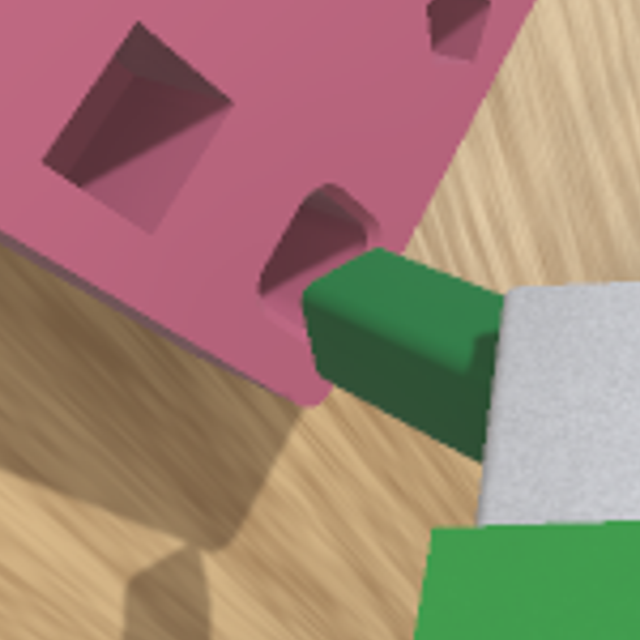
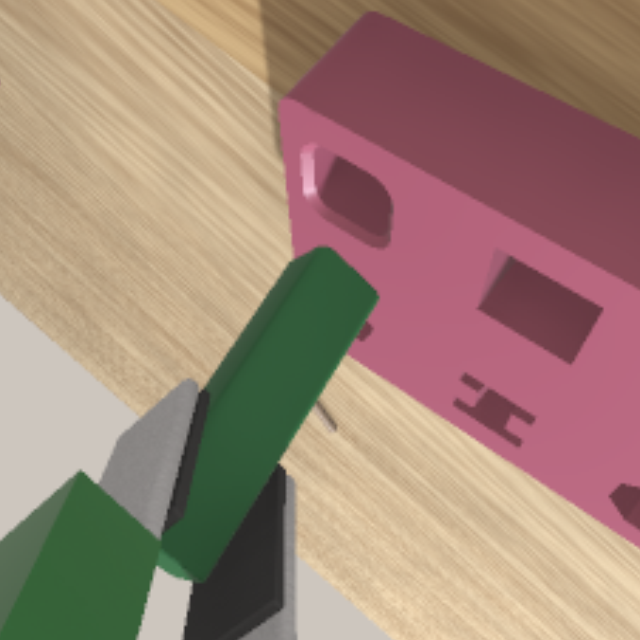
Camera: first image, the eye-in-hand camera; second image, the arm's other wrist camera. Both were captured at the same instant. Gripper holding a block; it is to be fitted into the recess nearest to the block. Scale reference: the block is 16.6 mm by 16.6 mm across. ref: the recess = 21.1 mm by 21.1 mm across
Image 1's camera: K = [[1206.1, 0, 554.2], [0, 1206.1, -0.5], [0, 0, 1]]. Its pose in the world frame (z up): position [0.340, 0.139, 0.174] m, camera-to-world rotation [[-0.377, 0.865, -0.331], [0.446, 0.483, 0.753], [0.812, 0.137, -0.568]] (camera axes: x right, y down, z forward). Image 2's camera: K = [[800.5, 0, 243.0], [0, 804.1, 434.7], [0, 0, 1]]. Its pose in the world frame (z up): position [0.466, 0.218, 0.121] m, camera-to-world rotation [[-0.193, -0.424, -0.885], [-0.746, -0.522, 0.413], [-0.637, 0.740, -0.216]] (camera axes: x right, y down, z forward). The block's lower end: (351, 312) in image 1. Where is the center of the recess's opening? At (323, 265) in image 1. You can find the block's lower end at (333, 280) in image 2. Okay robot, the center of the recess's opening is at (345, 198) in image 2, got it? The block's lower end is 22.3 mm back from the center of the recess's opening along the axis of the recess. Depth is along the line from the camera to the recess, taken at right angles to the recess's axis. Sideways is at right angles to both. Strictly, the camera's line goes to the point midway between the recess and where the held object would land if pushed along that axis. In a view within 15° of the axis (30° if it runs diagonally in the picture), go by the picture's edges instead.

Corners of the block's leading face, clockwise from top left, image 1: (298, 290), (382, 243), (400, 332), (320, 382)
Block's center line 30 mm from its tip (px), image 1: (482, 372)
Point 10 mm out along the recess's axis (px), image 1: (364, 281)
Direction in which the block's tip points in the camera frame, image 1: [-0.71, -0.09, 0.70]
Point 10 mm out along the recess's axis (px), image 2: (318, 229)
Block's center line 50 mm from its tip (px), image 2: (202, 481)
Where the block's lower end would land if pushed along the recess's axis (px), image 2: (398, 205)
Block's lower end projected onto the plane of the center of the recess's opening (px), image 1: (254, 273)

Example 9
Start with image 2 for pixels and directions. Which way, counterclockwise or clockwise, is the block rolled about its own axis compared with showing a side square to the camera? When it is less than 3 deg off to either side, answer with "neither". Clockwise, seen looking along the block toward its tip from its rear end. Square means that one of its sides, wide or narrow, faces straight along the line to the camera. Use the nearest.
Clockwise

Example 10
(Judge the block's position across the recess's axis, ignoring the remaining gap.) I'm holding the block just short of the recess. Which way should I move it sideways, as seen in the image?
Left.

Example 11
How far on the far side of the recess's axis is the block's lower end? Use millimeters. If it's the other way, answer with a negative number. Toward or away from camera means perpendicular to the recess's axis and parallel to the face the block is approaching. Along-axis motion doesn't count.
-12.6

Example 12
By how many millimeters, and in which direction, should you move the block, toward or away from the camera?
12.6 mm away from the camera

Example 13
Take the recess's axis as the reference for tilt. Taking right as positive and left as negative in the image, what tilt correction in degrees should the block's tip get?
7°

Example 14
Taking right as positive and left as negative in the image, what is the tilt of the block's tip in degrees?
-7°

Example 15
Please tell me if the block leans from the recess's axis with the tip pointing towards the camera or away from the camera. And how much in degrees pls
Away, 7 deg

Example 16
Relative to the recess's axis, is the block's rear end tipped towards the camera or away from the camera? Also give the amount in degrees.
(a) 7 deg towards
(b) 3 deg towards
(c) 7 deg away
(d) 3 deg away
a
